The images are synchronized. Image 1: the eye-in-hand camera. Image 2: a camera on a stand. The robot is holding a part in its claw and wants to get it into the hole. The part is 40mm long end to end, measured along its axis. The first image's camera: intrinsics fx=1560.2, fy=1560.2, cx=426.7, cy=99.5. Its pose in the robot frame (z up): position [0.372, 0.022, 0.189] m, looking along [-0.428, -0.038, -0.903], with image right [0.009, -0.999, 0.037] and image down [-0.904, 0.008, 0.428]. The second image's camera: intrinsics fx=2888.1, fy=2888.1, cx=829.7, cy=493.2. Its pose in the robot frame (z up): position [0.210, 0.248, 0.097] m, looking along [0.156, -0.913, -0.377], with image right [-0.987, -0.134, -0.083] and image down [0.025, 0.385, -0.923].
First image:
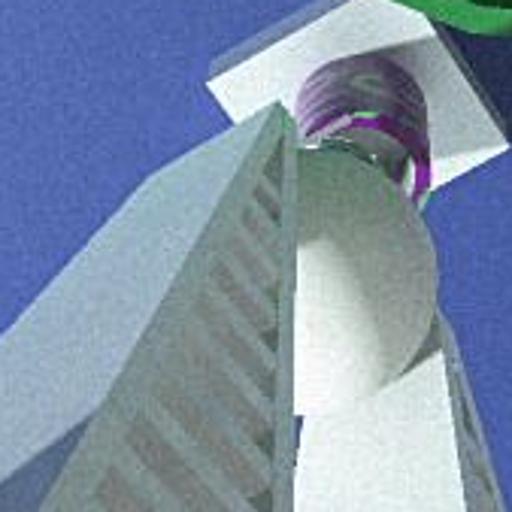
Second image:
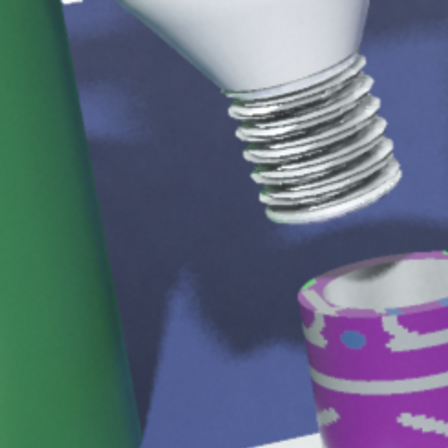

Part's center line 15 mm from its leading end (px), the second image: x=277, y=27
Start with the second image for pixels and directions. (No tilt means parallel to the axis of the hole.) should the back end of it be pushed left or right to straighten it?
right
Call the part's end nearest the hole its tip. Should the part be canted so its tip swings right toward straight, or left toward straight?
Left
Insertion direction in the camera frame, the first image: [-0.04, -0.43, 0.90]
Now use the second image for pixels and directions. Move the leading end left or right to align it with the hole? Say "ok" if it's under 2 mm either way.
Right
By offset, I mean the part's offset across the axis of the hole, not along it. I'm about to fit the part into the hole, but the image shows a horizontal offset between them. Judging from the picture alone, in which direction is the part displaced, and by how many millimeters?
Left, 4.3 mm.
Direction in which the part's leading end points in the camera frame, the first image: [0.05, -0.29, 0.96]
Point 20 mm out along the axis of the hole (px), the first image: x=360, y=264
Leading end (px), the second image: x=335, y=197
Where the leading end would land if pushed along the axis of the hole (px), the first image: x=337, y=150
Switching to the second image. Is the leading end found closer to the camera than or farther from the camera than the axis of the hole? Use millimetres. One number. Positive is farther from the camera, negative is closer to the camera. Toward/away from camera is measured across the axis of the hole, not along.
-1.4
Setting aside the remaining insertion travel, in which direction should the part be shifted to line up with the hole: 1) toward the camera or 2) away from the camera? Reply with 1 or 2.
2
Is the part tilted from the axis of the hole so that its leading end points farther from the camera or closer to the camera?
Farther
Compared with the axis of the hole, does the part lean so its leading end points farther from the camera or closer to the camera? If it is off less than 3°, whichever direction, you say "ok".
ok
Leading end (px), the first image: x=335, y=185
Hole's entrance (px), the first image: x=360, y=177
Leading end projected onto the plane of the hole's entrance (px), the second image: x=350, y=295
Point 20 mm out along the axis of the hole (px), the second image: x=366, y=51
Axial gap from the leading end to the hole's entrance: 8.5 mm
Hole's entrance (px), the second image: x=400, y=283
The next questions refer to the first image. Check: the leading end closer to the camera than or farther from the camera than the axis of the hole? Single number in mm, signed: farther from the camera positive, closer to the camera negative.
-3.5
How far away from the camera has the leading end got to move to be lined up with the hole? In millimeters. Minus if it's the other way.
+3.5
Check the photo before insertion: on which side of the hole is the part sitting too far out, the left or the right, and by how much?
The left, 2.8 mm
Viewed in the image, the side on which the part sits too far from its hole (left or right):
Left
